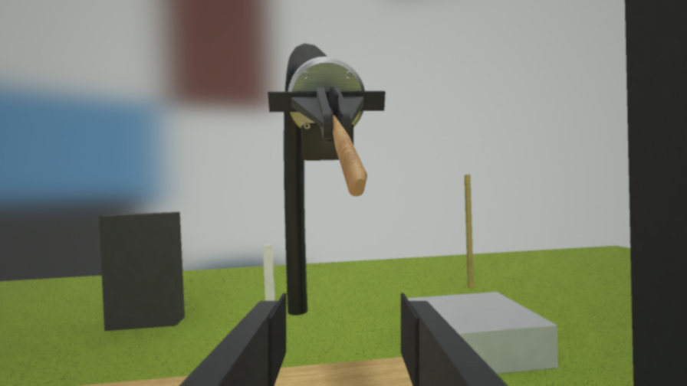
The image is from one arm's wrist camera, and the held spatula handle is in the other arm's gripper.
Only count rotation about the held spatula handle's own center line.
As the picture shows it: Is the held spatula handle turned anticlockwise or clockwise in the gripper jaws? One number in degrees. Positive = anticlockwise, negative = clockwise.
-10
